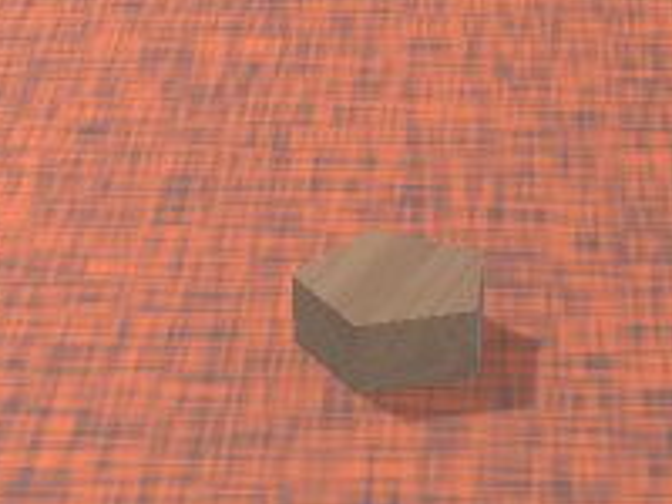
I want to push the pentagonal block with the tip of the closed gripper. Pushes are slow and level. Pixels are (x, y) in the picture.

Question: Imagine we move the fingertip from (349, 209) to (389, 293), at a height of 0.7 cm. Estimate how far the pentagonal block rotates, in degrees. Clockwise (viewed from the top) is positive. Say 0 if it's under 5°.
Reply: 0
